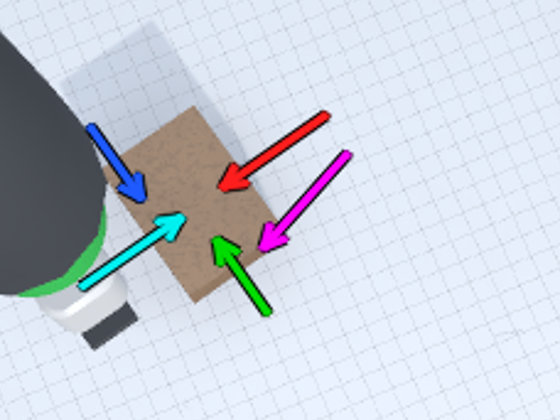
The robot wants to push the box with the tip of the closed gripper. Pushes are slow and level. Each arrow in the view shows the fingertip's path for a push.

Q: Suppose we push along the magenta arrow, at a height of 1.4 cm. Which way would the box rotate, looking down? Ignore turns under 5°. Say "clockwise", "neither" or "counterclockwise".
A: clockwise
